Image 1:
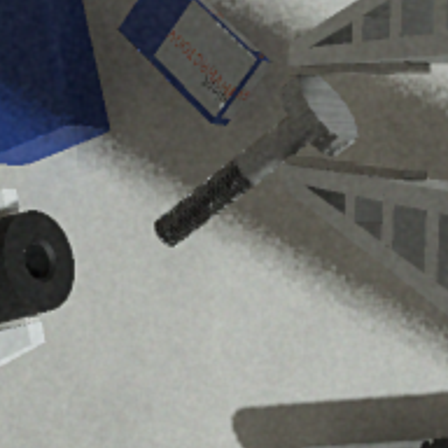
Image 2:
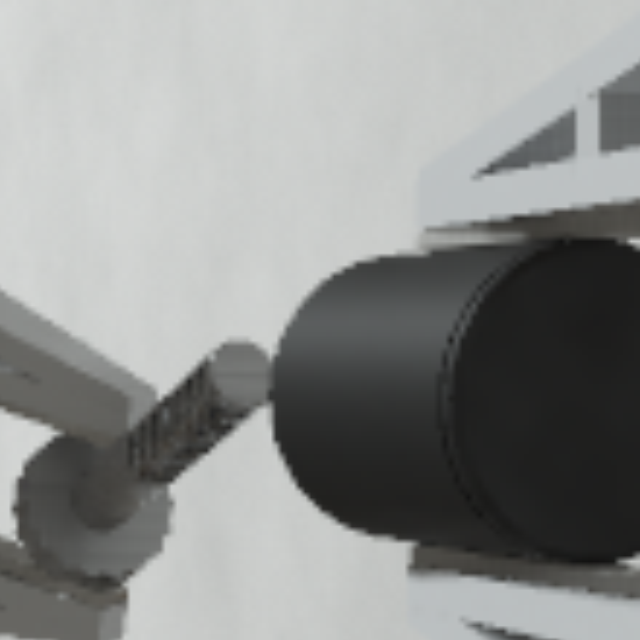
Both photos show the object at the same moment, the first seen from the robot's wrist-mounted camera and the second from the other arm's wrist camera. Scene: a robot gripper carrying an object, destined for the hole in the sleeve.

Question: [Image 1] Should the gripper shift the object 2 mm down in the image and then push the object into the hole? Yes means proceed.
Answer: No. That move goes the wrong way. Tilt the object's rear end 19° down in the image, pivoting on its tip. Shift the object 2 mm up in the image. Then guide it straight in.
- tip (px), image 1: (165,233)
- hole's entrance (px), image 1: (40,260)
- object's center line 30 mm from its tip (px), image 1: (287,138)
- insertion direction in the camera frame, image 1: [-0.81, 0.29, 0.51]
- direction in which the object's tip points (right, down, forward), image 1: [-0.69, 0.59, 0.42]
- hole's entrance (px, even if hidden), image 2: (399,396)
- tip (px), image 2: (244,373)
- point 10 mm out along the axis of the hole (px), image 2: (339,395)
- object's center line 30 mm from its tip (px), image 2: (119,483)
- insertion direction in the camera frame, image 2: [0.36, 0.00, -0.93]
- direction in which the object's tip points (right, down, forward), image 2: [0.35, -0.32, -0.88]
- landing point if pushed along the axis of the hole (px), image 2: (406,374)
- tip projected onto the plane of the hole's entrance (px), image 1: (43,267)
